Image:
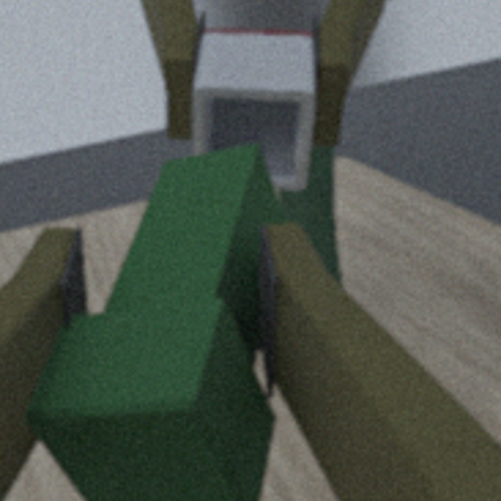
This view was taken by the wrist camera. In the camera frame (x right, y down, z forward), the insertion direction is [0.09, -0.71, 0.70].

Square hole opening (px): (251,140)
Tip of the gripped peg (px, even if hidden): (227,190)
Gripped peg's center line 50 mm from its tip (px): (173,362)
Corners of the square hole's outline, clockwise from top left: (205,98), (302,102), (294,180), (205,176)
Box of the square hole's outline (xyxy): [205, 98, 302, 180]
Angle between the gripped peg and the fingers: 22°
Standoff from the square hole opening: 23.1 mm
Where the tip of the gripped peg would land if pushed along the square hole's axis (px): (233,129)
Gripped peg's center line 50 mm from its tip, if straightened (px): (211,367)
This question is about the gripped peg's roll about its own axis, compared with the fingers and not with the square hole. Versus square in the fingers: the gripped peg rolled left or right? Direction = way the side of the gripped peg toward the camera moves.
Left
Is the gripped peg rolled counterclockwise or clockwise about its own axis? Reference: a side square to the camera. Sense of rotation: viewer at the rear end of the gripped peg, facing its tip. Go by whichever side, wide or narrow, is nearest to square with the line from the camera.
Counterclockwise
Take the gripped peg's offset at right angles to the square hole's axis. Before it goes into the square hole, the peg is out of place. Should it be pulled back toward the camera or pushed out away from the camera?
Pushed out
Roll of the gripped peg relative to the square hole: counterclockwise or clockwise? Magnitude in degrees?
Counterclockwise, 20°
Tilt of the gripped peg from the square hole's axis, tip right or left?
Right
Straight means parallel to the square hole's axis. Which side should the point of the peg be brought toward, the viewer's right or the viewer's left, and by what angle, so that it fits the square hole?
The viewer's left, 8°
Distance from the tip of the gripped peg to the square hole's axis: 5.3 mm
